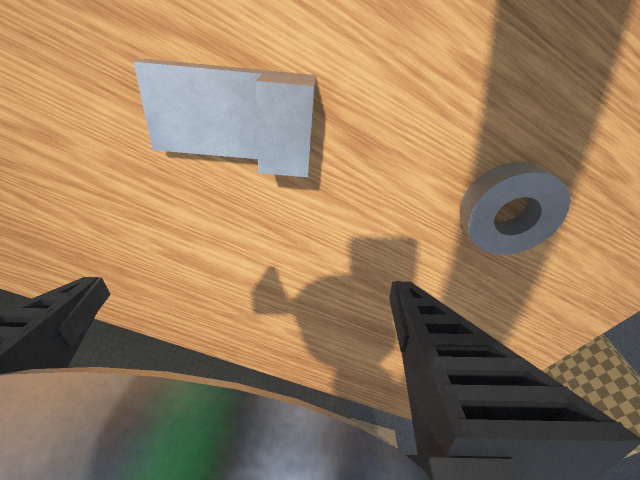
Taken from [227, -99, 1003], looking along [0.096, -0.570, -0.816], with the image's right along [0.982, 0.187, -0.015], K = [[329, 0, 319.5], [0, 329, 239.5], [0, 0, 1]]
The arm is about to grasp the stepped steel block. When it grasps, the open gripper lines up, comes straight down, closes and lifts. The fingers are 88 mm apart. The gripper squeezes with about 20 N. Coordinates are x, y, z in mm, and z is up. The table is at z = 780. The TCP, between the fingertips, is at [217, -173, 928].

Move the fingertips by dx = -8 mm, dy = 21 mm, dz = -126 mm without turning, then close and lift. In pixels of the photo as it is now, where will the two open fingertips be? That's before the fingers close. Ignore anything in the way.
[203, 108] and [354, 109]

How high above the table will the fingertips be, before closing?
22 mm

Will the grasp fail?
No

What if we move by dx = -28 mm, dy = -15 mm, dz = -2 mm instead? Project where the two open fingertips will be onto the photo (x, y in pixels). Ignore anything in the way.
[30, 302] and [294, 306]

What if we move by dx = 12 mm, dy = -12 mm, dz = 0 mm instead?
[152, 317] and [414, 321]

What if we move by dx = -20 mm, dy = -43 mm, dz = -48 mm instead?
[132, 275] and [308, 278]

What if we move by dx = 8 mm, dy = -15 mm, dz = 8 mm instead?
[128, 341] and [404, 346]

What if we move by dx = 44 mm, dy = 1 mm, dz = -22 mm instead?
[260, 261] and [494, 265]

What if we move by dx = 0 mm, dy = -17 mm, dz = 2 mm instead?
[112, 326] and [375, 330]

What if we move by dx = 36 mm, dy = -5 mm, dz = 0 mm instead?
[225, 313] and [492, 317]

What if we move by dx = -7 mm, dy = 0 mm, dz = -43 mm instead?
[146, 212] and [357, 214]
